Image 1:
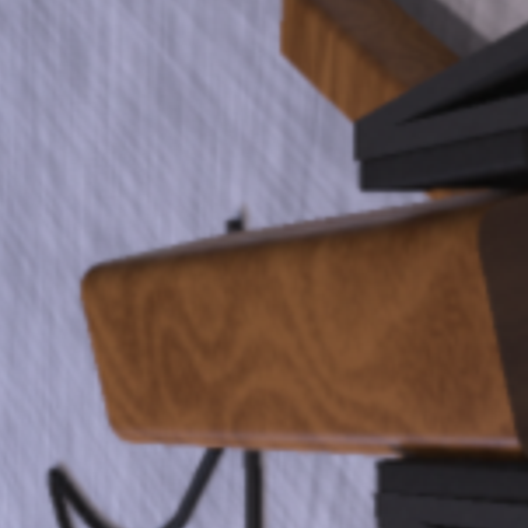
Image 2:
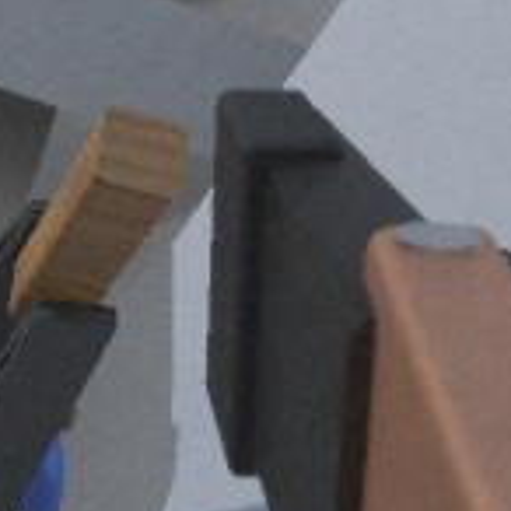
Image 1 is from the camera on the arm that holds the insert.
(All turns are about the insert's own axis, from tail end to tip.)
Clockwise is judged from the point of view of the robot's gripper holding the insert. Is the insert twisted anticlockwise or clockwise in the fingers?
Anticlockwise
